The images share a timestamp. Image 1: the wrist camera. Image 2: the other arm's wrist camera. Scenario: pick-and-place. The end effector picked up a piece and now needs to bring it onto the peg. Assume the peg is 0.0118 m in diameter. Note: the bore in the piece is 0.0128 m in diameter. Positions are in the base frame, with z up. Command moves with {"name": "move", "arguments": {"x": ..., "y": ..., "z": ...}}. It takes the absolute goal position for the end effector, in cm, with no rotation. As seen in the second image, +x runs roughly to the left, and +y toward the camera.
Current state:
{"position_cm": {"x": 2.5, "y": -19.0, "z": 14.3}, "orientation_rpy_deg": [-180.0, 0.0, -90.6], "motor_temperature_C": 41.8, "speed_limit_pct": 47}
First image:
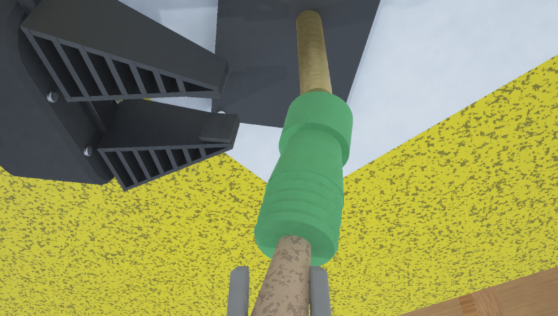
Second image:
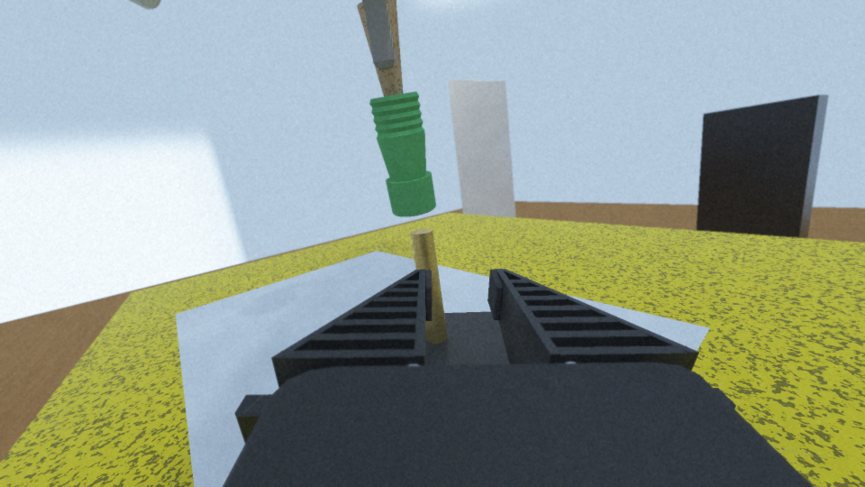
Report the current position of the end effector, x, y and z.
{"x": 2.5, "y": -19.0, "z": 14.3}
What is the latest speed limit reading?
47%
